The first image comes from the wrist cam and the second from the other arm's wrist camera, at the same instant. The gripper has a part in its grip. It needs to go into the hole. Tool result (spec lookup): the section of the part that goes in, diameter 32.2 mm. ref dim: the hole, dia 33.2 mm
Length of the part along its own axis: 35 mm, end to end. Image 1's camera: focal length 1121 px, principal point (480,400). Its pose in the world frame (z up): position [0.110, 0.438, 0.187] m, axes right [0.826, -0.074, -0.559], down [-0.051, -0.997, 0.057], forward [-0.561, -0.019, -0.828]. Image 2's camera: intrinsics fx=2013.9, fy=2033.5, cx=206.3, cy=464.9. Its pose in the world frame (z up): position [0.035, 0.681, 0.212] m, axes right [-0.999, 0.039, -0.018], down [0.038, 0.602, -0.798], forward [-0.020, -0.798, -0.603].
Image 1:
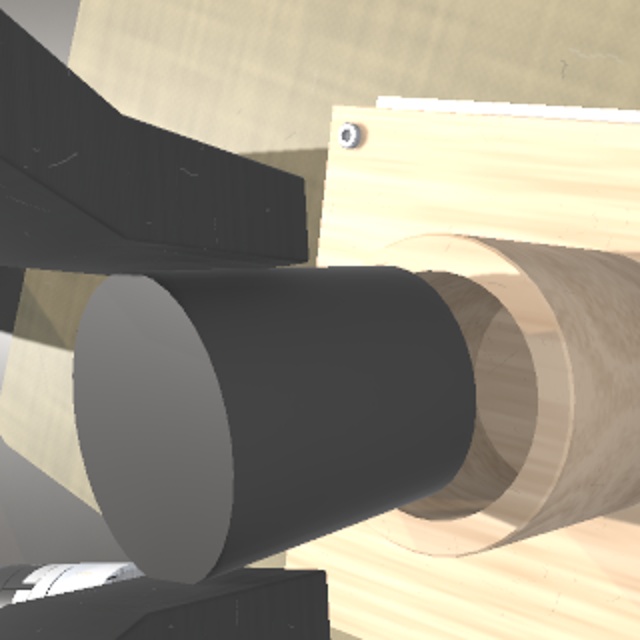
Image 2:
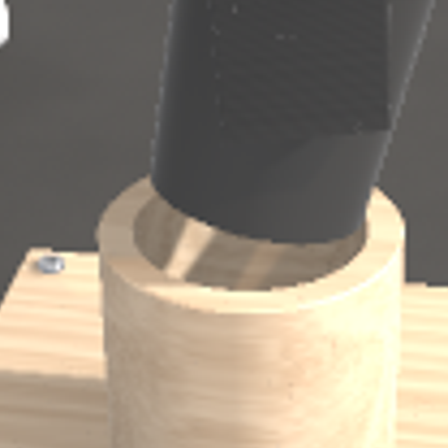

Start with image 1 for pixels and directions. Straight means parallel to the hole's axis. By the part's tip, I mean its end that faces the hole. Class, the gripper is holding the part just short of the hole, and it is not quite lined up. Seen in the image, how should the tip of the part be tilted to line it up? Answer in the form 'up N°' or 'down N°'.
down 5°
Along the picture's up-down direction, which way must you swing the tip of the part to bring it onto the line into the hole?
Downward
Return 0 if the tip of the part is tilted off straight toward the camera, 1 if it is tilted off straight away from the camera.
0
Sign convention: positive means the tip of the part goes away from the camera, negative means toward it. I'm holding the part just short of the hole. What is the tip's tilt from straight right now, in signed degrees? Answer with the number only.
-12
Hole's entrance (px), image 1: (430,396)
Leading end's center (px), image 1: (394,383)
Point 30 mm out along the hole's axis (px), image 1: (268,411)
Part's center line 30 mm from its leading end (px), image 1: (184,424)
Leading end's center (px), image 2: (257,194)
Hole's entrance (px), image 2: (250,227)
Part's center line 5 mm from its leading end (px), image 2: (264,160)
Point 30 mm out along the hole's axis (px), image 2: (249,27)
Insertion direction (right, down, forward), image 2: [0.02, 0.80, 0.60]
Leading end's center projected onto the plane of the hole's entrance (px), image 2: (257,235)
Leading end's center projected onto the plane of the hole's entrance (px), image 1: (424,381)
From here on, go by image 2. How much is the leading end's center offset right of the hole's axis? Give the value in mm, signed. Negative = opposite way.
+1.0
